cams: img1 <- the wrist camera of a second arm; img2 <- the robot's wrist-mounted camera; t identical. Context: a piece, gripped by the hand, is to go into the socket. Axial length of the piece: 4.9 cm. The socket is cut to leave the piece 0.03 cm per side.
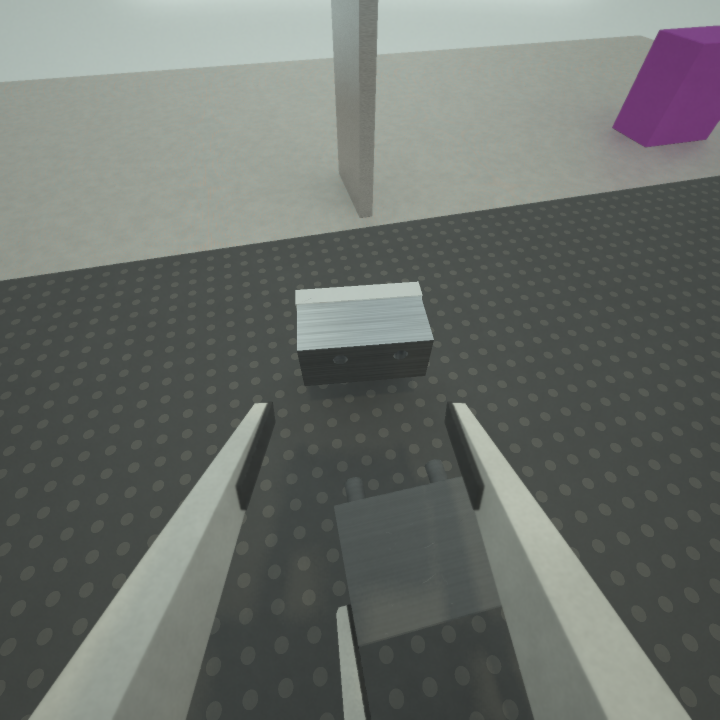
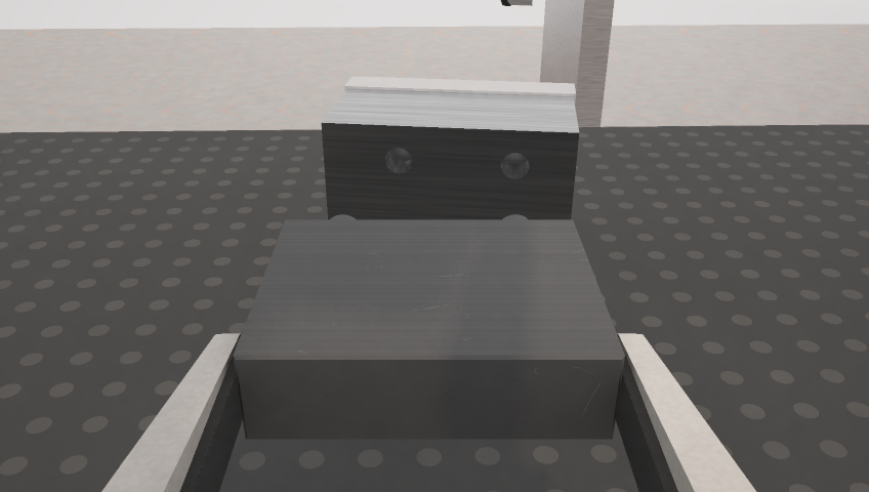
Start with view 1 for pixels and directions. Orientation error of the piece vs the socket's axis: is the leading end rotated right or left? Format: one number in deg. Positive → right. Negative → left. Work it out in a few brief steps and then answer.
Leading end at [393, 471]
30 mm back along its center line: [417, 555]
If it were straight, that would be at [407, 557]
The difference has a component of 10.6 px right
At about 2.97 px/mm, that's 10.6 / 2.97 = 3.6 mm
Its tail end leans asin(3.6 / 30) = 7° that way, so its leading end points left
So: -7
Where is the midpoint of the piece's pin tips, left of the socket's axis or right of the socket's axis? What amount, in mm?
Right, 2.1 mm
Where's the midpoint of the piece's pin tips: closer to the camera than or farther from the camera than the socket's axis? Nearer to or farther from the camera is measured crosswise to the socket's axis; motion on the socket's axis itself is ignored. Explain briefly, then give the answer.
View 1: leading end at [393, 471], socket at [370, 357]
View 2: leading end at [429, 229], socket at [456, 163]
Let g be the gap along the axis, d the offset away from view 1's camera, and s the offset to the right in view 1
s ≈ 2.1 mm
In view 1 it looks 44.9 mm out along the axis: 0.79 g + 0.61 d = 44.9
In view 2 it looks 13.2 mm out along the axis: 0.38 g + 0.88 d - 0.29 s = 13.2
Solving: g = 67.1 mm, d = -13.3 mm
So: Closer
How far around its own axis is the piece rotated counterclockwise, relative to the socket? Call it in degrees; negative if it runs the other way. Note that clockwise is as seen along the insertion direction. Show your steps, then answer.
Across its leading end, its midline runs from [344, 482] to [440, 460]
Matched to the socket, that would run from [344, 482] to [440, 460]
So it's rolled about 0°
So: 0
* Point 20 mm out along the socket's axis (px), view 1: [375, 388]
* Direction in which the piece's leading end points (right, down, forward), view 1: [-0.22, -0.77, 0.60]
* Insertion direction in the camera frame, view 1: [-0.10, -0.78, 0.61]
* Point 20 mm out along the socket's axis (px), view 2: [449, 192]
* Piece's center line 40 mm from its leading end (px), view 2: [429, 357]
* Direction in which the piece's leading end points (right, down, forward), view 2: [0.00, -0.47, 0.88]
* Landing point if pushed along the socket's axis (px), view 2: [459, 116]
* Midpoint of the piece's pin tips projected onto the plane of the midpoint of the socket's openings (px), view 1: [372, 340]
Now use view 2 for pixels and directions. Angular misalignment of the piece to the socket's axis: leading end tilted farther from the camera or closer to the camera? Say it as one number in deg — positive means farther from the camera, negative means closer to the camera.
+1
